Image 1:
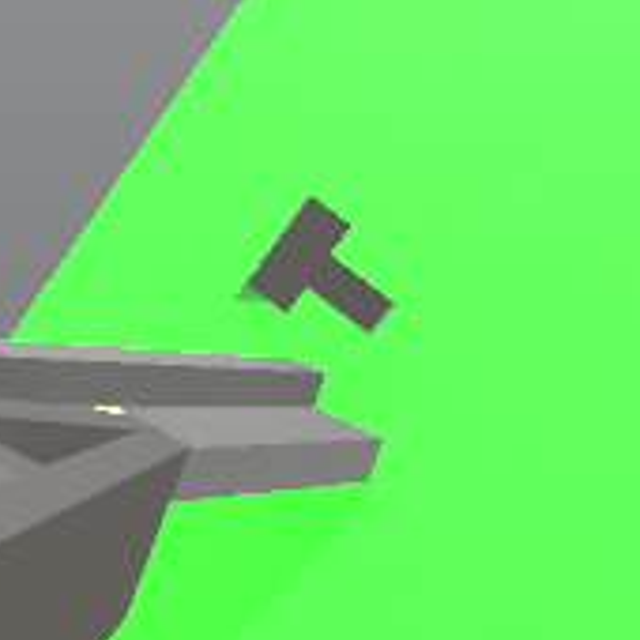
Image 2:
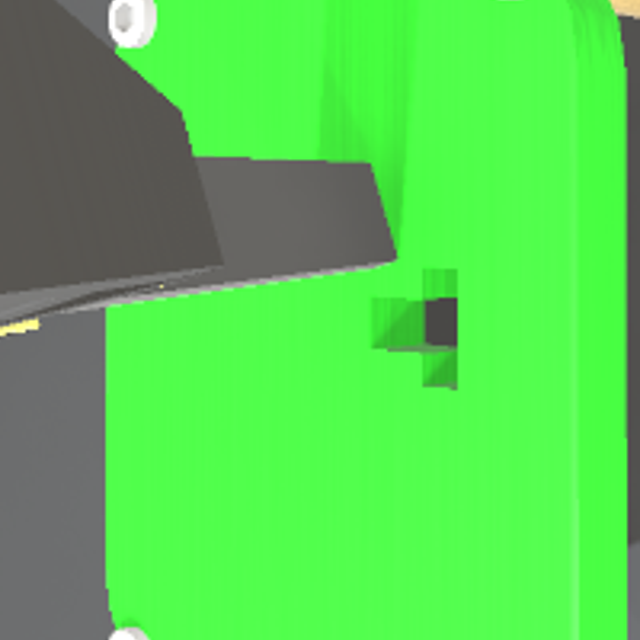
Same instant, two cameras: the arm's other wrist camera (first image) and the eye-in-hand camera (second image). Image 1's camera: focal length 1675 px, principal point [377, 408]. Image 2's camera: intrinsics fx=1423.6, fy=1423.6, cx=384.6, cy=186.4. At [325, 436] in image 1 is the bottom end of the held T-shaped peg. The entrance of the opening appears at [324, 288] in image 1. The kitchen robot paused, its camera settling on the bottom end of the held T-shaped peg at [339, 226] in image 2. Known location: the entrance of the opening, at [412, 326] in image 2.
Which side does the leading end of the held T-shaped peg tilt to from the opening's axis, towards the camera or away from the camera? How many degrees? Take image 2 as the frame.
21.6° away
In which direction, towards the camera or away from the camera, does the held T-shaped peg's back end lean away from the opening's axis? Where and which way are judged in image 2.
towards
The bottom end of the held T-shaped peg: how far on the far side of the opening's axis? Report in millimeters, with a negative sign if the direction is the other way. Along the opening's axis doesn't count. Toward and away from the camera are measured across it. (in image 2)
5.7
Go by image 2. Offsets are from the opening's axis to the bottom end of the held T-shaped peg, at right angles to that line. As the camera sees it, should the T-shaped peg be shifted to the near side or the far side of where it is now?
the near side
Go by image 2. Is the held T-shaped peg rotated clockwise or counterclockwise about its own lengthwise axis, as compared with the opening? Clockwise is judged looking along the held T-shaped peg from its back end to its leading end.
counterclockwise
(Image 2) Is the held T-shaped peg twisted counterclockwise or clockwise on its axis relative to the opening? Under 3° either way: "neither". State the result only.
counterclockwise
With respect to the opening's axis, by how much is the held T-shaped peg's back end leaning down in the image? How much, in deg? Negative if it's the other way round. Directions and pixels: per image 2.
2.3
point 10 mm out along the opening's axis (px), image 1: [306, 316]
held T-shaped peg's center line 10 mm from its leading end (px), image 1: [264, 438]
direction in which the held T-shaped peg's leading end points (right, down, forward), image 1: [0.37, 0.00, 0.93]
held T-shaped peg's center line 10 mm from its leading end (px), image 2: [287, 229]
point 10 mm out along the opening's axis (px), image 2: [324, 333]
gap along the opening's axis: 2.1 mm
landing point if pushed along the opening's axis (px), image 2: [357, 225]
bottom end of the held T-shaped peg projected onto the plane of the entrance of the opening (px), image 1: [329, 428]
